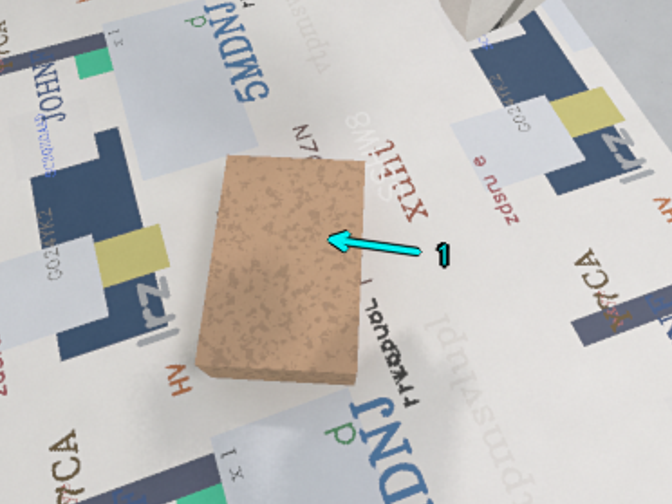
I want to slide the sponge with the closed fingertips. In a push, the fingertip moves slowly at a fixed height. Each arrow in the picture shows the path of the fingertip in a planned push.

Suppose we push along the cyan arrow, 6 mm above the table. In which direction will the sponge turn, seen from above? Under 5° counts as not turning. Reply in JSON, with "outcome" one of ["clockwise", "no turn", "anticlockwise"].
{"outcome": "anticlockwise"}
